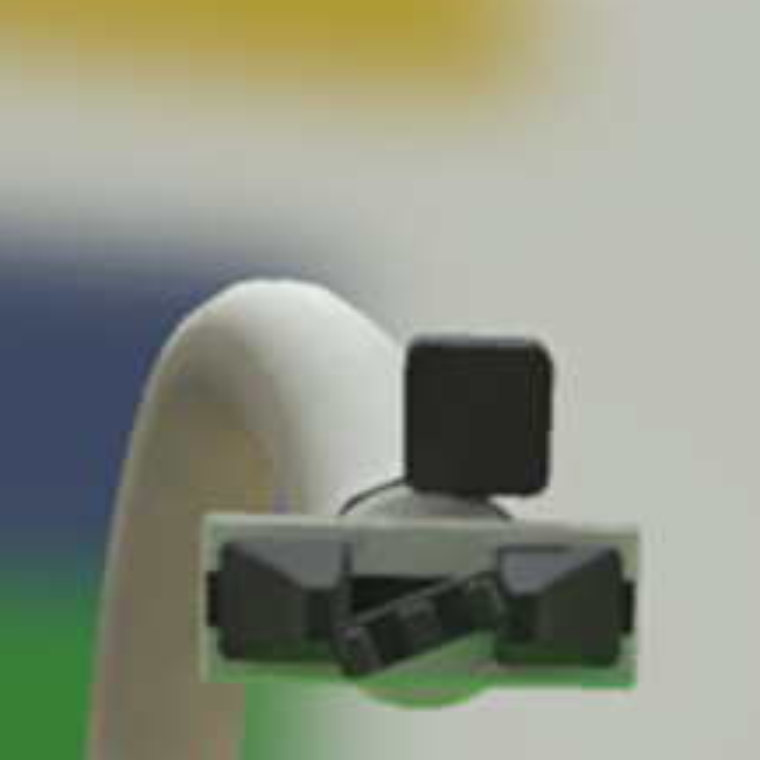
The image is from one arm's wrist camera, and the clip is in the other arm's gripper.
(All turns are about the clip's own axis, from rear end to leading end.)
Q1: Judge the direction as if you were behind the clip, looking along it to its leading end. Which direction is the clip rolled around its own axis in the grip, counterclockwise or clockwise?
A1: clockwise
